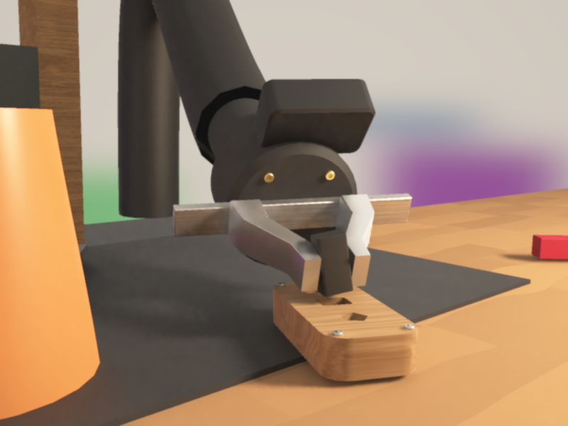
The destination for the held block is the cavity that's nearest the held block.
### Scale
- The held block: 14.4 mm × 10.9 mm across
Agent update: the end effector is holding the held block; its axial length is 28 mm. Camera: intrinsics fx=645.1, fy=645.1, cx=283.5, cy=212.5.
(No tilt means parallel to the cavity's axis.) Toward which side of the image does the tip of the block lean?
Right
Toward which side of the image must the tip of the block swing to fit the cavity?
Left
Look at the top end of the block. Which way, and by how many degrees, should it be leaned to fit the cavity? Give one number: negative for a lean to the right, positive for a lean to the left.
-9°
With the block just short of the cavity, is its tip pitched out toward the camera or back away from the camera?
Back away from the camera
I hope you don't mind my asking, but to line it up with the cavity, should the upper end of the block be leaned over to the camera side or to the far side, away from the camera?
Far side
